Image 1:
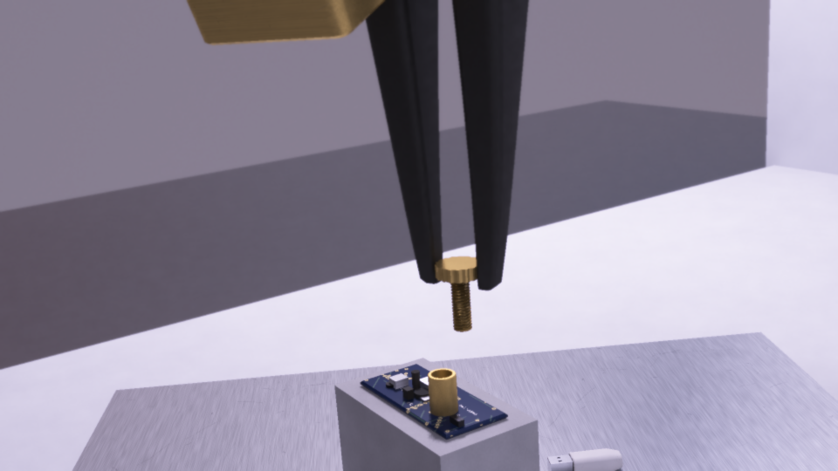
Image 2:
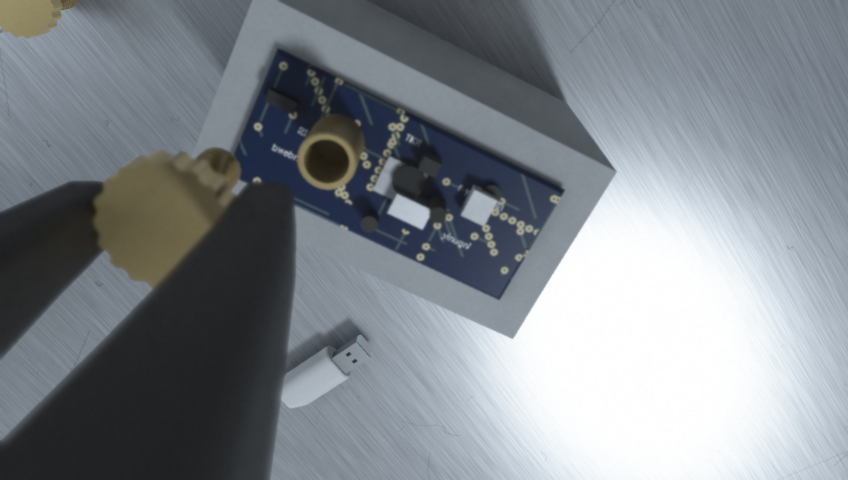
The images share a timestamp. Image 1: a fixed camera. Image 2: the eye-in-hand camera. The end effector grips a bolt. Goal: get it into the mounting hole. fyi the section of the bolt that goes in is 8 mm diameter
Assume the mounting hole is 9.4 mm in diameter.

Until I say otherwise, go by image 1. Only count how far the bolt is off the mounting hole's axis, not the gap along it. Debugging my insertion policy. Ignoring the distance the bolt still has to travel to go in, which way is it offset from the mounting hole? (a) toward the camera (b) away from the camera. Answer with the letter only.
a

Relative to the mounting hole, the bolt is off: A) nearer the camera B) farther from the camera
A

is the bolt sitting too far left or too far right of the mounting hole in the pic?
too far right

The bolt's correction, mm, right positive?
-9.9 mm

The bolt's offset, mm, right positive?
9.9 mm
